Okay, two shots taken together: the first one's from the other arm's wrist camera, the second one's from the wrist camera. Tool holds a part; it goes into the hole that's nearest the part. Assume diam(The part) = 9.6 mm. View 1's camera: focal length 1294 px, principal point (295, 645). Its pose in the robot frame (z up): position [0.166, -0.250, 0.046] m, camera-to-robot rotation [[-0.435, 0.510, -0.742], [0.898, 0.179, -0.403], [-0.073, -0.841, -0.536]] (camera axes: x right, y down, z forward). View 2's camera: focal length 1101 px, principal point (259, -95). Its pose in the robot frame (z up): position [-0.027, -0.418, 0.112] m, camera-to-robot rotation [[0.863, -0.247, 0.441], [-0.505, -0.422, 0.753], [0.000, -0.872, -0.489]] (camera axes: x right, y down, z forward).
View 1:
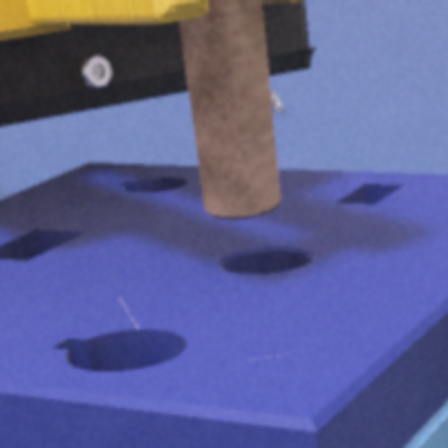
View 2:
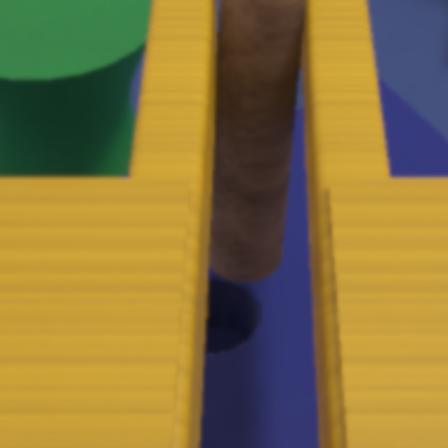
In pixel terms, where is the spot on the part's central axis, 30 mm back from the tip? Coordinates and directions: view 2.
(258, 57)
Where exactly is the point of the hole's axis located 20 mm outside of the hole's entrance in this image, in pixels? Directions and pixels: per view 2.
(209, 196)
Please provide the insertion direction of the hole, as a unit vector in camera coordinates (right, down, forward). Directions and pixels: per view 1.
[0.07, 0.84, 0.54]
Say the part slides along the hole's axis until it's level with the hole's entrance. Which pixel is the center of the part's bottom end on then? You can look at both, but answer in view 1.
(248, 269)
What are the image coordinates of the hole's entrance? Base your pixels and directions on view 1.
(266, 260)
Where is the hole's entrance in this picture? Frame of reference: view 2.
(213, 312)
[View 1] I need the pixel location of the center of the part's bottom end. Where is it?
(243, 208)
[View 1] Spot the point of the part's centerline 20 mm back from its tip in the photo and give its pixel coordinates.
(223, 36)
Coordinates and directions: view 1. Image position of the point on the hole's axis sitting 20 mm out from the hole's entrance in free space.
(252, 96)
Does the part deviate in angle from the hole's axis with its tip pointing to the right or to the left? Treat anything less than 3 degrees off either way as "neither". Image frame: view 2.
left
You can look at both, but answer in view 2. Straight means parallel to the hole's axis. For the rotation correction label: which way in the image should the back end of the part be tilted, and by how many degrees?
Left, 3.8°
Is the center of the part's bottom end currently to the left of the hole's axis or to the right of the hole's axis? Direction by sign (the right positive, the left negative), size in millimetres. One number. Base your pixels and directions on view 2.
4
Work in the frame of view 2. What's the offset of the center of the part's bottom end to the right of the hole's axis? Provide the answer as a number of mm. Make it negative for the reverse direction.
4
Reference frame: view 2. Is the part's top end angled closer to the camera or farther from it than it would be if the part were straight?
It's angled farther from the camera.
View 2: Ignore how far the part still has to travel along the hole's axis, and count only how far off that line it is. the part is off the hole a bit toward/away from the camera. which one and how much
away, 2 mm
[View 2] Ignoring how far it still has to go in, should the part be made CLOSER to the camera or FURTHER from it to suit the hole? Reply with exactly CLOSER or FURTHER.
CLOSER
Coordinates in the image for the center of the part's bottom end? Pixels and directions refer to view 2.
(243, 257)
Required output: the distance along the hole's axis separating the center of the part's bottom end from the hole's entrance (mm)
8 mm
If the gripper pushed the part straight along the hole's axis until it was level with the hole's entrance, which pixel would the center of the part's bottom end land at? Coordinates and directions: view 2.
(243, 300)
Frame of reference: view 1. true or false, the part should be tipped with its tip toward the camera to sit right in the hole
true
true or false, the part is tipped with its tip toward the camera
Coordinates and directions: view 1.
false
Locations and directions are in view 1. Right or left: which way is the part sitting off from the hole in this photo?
left
